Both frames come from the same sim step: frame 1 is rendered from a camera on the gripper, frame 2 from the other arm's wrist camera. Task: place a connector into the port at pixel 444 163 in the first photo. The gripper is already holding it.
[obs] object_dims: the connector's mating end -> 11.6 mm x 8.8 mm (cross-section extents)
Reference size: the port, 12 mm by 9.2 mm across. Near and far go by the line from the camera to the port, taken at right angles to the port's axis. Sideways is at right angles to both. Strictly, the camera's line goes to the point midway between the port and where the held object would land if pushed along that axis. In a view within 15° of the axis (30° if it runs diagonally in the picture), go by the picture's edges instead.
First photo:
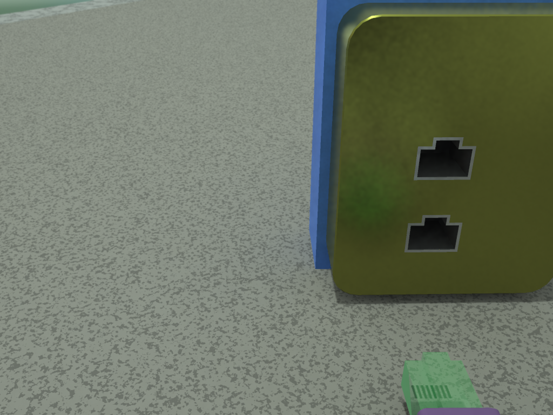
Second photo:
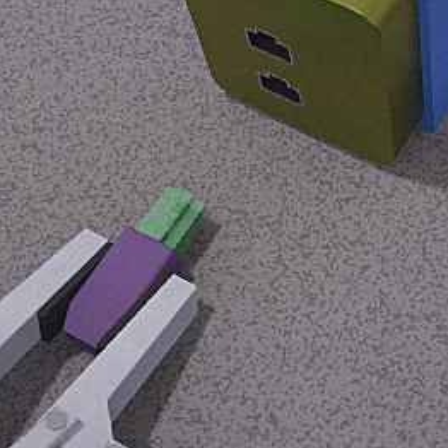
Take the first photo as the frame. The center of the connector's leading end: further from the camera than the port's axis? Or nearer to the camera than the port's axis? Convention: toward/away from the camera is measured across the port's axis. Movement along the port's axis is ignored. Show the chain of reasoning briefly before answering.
The first photo: tip at [430, 371], port at [444, 163]
The second photo: tip at [189, 199], port at [269, 46]
Let g be the gap along the axis, d the offset away from the first photo's camera, and s the offset to the right in the first photo
s ≈ -22.8 mm
In the first photo it looks 33.6 mm out along the axis: 0.49 g + 0.86 d + 0.15 s = 33.6
In the second photo it looks 44.3 mm out along the axis: 0.91 g + 0.23 d - 0.34 s = 44.3
Solving: g = 34.2 mm, d = 23.6 mm
Final answer: Further
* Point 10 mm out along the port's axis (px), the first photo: [457, 181]
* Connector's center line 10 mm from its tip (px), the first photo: [444, 409]
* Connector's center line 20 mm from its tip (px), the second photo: [144, 262]
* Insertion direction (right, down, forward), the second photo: [0.45, -0.75, 0.48]
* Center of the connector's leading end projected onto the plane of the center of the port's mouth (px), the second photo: [261, 100]
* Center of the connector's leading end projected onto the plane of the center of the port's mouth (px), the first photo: [395, 276]
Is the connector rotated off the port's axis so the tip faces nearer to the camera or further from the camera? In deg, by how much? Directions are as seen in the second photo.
0 deg
